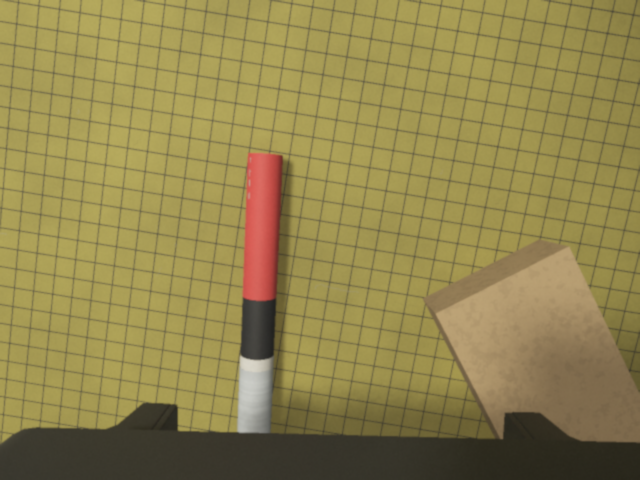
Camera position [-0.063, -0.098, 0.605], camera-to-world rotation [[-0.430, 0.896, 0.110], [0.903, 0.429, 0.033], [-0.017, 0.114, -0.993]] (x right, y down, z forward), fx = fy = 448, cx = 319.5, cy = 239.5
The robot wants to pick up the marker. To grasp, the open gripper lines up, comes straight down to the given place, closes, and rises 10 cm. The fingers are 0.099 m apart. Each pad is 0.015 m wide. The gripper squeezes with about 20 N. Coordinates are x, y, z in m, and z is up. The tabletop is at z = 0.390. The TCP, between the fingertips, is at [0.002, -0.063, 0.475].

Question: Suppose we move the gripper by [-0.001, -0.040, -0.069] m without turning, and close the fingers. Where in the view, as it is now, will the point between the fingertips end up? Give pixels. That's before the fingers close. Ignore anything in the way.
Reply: [257, 310]

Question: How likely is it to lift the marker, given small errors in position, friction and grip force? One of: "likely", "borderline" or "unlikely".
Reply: unlikely

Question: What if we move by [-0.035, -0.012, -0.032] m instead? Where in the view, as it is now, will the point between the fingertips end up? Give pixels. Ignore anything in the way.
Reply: [348, 288]

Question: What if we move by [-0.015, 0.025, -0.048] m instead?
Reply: [406, 361]

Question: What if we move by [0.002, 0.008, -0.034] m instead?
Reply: [353, 395]

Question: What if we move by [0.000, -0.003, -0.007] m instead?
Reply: [330, 415]

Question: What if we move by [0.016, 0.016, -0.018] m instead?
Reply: [359, 461]

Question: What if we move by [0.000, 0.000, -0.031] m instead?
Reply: [337, 386]
